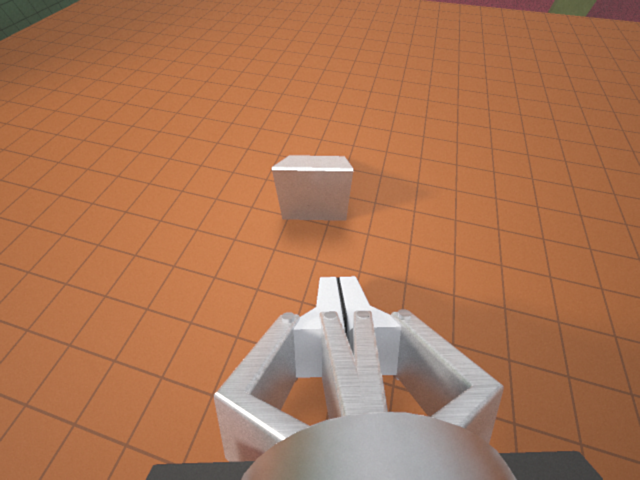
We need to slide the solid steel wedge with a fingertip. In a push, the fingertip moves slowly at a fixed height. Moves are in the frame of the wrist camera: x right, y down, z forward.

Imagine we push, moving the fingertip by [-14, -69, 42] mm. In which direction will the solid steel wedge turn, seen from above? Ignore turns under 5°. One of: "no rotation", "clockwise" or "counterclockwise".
no rotation

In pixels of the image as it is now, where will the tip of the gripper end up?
[312, 179]

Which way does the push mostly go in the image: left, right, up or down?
up

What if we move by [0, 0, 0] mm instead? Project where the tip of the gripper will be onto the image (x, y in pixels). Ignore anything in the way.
[337, 296]

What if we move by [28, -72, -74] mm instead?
[483, 47]

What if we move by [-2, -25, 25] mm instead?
[331, 246]
